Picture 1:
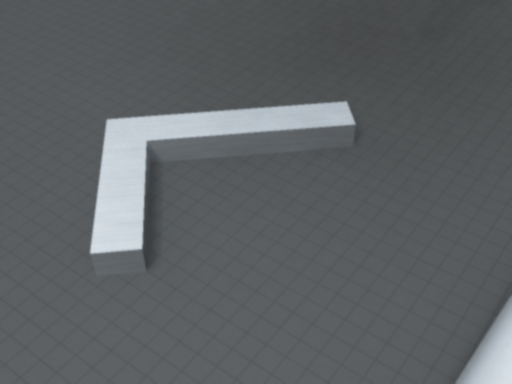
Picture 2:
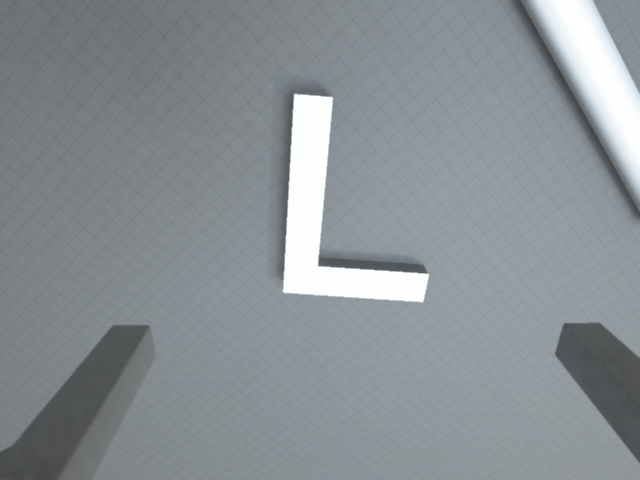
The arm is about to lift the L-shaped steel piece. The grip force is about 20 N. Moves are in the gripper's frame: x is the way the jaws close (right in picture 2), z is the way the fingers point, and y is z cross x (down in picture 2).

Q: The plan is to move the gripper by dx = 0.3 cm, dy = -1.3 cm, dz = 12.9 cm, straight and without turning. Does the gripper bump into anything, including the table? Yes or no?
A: No

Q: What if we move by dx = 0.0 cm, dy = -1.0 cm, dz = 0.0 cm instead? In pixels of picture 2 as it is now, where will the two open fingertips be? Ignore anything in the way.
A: (146, 306) and (568, 304)

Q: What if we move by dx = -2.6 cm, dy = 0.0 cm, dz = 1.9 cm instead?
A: (84, 299) and (432, 298)

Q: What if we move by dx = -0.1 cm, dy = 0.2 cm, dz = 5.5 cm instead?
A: (204, 249) and (475, 248)

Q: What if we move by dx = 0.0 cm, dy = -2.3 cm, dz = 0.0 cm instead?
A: (136, 257) and (582, 255)

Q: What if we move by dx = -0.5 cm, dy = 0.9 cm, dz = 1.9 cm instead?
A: (162, 326) and (500, 325)

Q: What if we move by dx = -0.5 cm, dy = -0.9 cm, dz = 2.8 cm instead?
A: (163, 256) and (497, 255)
